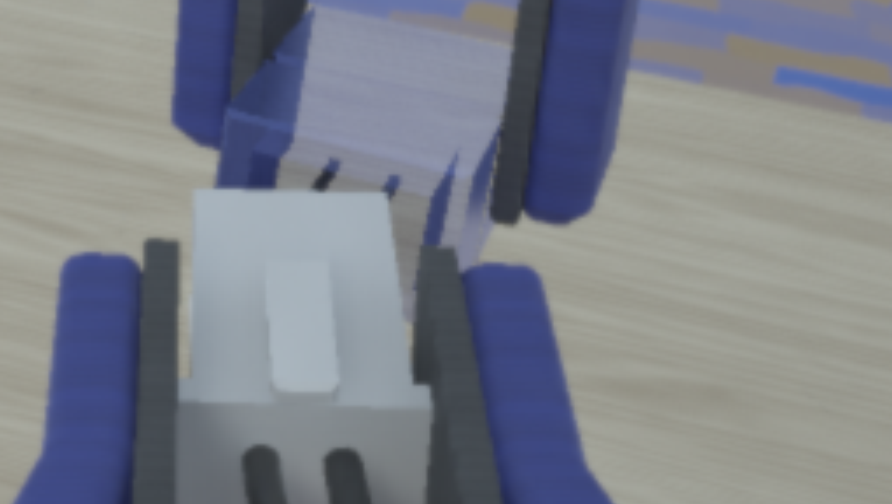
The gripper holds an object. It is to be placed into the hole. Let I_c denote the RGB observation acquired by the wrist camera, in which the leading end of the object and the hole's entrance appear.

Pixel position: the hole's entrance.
(331, 222)

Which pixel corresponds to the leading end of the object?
(287, 236)

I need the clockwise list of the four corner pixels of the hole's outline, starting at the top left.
(252, 150), (430, 197), (411, 296), (237, 247)

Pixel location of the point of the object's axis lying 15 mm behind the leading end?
(296, 384)

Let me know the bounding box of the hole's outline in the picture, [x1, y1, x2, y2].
[237, 150, 430, 296]

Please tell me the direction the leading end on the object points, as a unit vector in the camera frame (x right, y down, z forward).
[0.07, -0.45, 0.89]

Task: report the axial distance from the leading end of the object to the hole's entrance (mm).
9.2

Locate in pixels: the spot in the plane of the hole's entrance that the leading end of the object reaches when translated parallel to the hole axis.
(327, 177)

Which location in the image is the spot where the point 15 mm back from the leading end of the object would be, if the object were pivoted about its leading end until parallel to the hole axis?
(211, 347)

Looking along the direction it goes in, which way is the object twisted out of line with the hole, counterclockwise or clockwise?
It's twisted 6° counterclockwise out of line.

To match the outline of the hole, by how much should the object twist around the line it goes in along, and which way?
Clockwise, 6°.

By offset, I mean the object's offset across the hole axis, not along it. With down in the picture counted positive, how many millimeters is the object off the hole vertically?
-3.1 mm

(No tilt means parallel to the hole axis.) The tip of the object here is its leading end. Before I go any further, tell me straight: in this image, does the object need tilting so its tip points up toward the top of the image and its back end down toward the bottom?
No

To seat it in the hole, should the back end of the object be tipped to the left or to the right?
left

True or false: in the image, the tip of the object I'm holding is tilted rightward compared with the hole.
False

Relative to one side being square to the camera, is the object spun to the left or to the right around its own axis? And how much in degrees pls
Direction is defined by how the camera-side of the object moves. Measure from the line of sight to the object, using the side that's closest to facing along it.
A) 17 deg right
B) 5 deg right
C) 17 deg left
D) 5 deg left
B
